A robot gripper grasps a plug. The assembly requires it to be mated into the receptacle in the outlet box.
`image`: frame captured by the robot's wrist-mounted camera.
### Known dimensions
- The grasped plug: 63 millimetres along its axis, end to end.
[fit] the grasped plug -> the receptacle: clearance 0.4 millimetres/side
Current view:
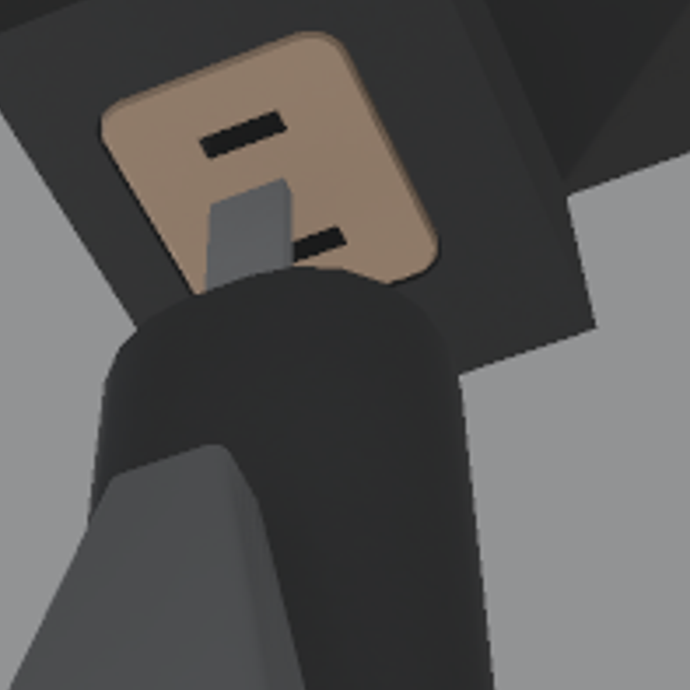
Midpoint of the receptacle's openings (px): (274, 193)
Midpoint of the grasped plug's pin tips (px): (282, 258)
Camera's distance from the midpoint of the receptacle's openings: 17.2 cm
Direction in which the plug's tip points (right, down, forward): [-0.01, -0.57, 0.82]
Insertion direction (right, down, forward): [-0.04, -0.64, 0.77]
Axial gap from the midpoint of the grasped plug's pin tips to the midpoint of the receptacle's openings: 7.4 mm
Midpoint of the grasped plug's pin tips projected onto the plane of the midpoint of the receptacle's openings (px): (280, 202)
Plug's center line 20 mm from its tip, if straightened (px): (291, 428)
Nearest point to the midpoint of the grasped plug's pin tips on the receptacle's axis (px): (276, 248)
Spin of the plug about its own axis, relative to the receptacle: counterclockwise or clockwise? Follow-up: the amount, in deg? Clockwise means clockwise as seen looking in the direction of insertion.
0°
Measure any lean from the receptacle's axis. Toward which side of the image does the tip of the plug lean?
Right
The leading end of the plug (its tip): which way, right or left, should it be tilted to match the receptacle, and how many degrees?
Left, 2°
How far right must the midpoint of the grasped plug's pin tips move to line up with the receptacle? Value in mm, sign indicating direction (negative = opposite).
-0.5
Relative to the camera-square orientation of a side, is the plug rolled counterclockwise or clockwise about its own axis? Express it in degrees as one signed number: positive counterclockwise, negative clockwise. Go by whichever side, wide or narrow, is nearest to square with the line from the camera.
+24
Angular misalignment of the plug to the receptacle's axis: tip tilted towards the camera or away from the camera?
Away
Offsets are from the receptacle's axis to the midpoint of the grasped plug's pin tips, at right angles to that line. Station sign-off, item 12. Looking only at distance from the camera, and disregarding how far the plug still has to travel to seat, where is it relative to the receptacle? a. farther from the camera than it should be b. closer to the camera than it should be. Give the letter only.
a
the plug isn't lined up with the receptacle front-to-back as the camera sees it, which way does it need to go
forward, toward the camera
